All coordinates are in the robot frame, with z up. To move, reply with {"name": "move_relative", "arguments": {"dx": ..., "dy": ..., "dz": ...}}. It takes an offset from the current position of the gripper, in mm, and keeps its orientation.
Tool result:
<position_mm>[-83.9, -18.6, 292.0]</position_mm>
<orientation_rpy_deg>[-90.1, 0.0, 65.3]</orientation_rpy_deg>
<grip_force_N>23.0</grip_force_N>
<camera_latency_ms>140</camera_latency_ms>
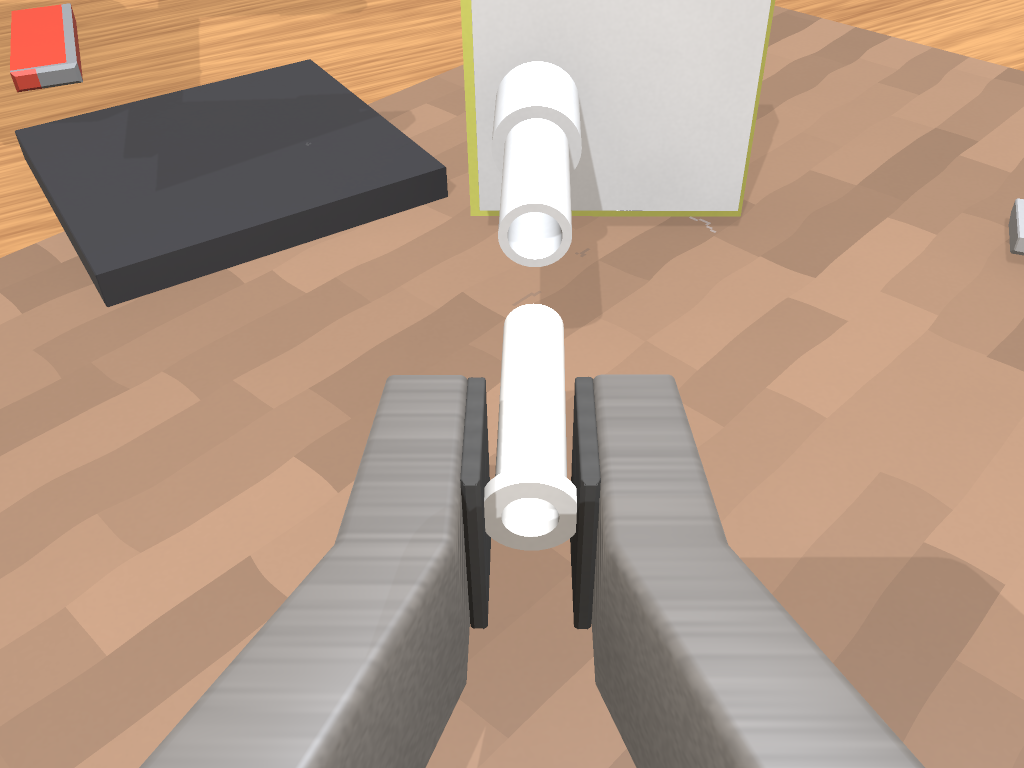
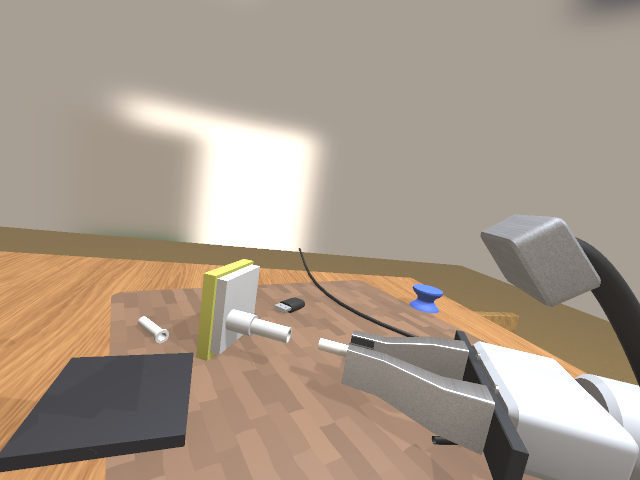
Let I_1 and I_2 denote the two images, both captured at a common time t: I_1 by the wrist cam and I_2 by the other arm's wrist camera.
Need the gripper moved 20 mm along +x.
{"name": "move_relative", "arguments": {"dx": 20.0, "dy": 0.0, "dz": 0.0}}
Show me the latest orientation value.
[-90.1, 0.0, 65.3]
